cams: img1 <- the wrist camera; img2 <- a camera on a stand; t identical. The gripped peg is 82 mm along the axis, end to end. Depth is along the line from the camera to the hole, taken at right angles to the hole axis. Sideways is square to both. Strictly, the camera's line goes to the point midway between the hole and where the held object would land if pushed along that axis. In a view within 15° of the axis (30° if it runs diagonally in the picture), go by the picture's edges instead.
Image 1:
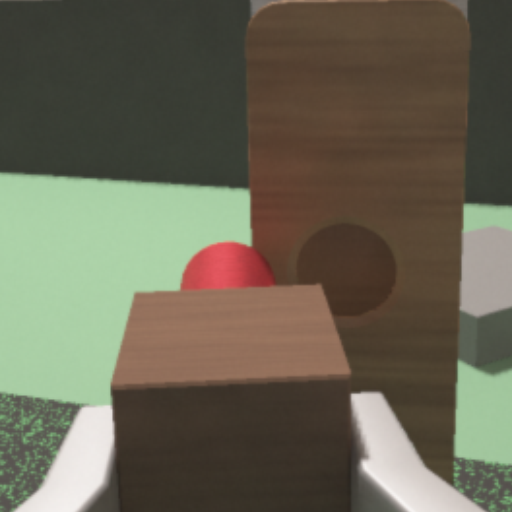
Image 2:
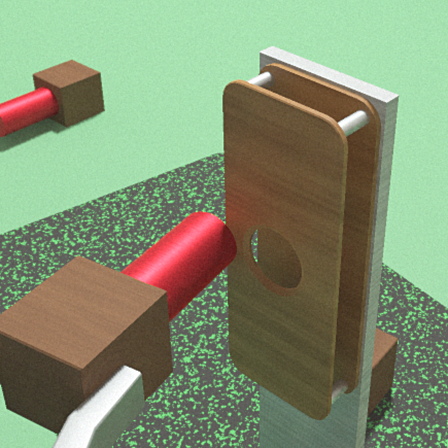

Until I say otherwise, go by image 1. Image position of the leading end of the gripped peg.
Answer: (228, 286)
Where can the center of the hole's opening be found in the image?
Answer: (345, 273)
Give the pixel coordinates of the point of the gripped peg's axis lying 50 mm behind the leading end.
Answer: (231, 383)
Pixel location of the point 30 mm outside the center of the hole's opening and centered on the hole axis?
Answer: (341, 323)
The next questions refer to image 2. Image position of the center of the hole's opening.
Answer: (272, 261)
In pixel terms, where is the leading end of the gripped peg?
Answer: (210, 239)
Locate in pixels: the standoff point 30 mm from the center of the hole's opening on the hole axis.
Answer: (210, 305)
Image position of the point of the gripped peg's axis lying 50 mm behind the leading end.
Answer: (117, 322)
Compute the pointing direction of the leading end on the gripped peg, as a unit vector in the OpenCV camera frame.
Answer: [0.43, -0.45, 0.78]
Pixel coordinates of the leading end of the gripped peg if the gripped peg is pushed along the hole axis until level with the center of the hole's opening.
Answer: (214, 236)
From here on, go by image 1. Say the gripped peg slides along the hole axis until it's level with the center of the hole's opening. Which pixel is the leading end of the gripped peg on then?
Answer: (229, 283)
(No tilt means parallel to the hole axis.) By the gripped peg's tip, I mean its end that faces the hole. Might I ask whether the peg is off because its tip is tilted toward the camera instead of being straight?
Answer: No
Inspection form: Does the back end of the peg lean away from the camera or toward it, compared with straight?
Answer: The back end leans 2.8° toward the camera.
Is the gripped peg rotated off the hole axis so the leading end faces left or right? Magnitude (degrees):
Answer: Left, 9.9 degrees
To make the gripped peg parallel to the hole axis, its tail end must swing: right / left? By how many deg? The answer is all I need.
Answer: Left, 9.9 degrees
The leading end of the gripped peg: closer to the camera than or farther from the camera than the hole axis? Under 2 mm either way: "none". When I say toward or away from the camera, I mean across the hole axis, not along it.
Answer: Farther
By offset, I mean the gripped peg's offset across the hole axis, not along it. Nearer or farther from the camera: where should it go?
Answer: nearer
